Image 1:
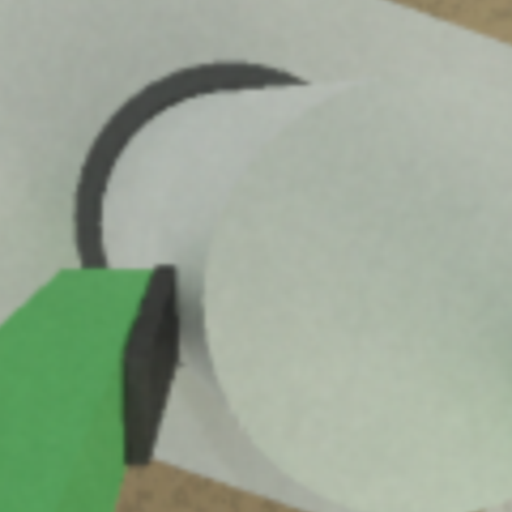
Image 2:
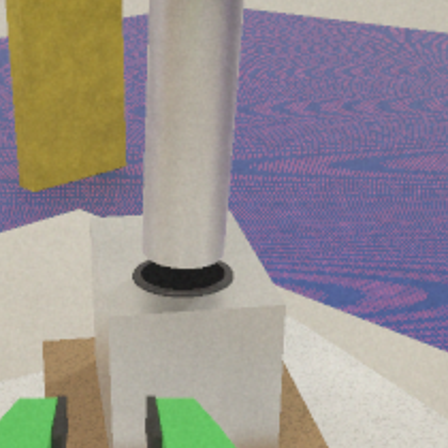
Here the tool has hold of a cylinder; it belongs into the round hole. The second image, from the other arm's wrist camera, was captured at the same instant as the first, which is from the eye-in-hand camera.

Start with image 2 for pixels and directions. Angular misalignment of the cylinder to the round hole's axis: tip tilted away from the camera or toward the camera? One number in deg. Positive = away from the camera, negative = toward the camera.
5
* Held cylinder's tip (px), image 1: [232, 221]
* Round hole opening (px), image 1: [230, 217]
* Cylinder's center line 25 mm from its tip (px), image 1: [260, 232]
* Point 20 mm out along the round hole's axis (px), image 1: [234, 226]
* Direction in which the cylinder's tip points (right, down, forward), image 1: [-0.18, 0.02, 0.98]
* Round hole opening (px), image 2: [182, 272]
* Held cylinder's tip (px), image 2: [182, 249]
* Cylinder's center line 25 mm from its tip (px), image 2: [186, 183]
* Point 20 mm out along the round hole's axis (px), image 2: [183, 220]
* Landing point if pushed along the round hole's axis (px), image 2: [182, 272]
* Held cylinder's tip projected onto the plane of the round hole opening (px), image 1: [230, 217]
